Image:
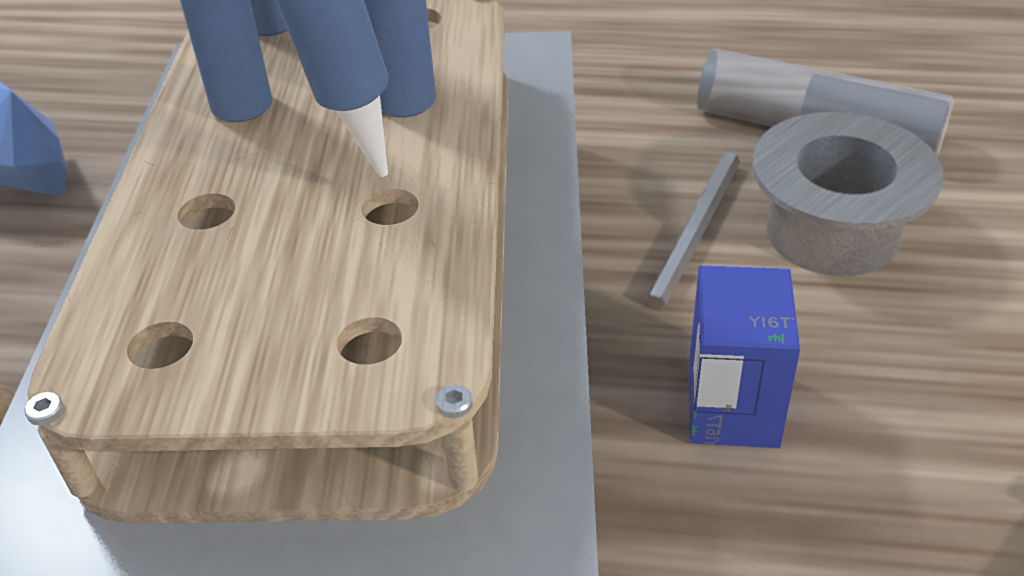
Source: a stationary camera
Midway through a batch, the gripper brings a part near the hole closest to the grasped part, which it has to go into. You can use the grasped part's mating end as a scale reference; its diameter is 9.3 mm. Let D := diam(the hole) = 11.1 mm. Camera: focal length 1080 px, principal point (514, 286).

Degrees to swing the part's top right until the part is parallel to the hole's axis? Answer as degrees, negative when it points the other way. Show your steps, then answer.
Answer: Tip at (383, 173)
30 mm back along its center line: (335, 41)
If it were straight, that would be at (361, 32)
The difference has a component of 26.7 px left
At about 5.92 px/mm, that's 26.7 / 5.92 = 4.5 mm
Its top leans asin(4.5 / 30) = 9° that way, so its tip points right
=> 9
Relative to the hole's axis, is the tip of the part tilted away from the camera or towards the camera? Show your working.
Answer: Tip at (383, 173)
30 mm back along its center line: (335, 41)
If it were straight, that would be at (361, 32)
The difference has a component of 3.6 px towards the camera
At about 2.98 px/mm, that's 3.6 / 2.98 = 1.2 mm
Its top leans asin(1.2 / 30) = 2° that way, so its tip points away from the camera
=> Away
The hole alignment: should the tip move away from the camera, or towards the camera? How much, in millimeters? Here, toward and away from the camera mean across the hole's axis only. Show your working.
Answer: Tip at (383, 173), hole at (389, 206)
Gap along the axis ≈ 7.4 mm
Pushed straight in, it lands at (388, 204)
Its miss has a component of 2.7 px away from the camera
Scale that way ≈ 3.2 px/mm
Offset = 2.7 / 3.2 = 0.8 mm
=> Towards, 0.8 mm
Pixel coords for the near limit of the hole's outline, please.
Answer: (392, 224)
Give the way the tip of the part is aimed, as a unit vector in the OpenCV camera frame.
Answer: [0.18, 0.67, 0.72]
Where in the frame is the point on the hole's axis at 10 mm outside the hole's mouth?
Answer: (383, 165)
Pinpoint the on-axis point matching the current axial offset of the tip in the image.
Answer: (385, 176)
